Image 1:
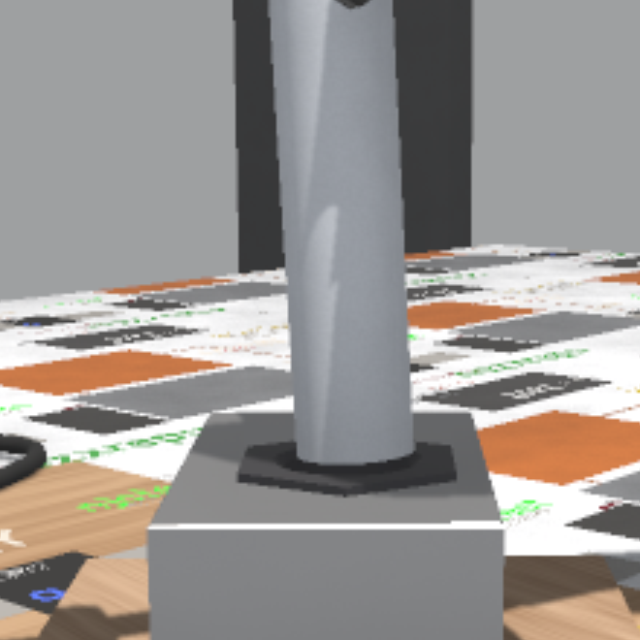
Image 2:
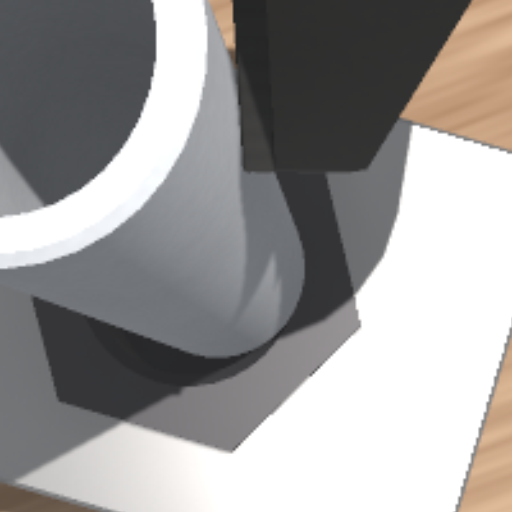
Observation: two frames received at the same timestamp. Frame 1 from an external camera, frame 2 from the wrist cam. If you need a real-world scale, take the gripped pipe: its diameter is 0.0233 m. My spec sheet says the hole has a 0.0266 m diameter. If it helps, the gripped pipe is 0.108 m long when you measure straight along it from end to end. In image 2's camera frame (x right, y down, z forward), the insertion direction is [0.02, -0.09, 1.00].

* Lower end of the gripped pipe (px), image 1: (355,452)
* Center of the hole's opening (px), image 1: (348,458)
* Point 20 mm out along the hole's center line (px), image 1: (347,360)
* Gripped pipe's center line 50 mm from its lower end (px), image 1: (341,197)
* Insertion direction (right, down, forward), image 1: [0.00, 0.98, 0.20]
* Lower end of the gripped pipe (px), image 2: (217,268)
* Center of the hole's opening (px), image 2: (187,274)
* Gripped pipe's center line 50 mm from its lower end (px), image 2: (158,210)
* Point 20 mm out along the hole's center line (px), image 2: (169,249)
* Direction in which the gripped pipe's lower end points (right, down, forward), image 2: [0.05, -0.13, 0.99]
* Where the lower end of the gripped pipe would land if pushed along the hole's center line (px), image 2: (218,270)
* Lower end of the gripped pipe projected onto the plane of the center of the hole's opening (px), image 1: (355,463)
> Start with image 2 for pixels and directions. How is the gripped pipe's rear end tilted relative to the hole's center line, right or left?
Left
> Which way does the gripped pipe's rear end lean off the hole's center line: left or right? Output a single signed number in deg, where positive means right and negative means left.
-2
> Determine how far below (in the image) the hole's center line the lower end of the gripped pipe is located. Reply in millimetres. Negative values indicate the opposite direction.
-0.4
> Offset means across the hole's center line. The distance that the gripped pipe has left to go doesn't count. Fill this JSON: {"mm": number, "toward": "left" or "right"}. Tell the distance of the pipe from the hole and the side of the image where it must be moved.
{"mm": 4.2, "toward": "left"}
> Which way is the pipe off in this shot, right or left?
It's off to the right.
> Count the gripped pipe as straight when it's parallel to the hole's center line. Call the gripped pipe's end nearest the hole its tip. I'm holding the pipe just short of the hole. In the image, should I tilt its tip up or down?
Down
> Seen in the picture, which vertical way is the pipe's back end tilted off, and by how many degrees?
Down, 2°
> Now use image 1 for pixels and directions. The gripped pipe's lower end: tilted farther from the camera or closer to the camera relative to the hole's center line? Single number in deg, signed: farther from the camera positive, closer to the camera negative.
-1
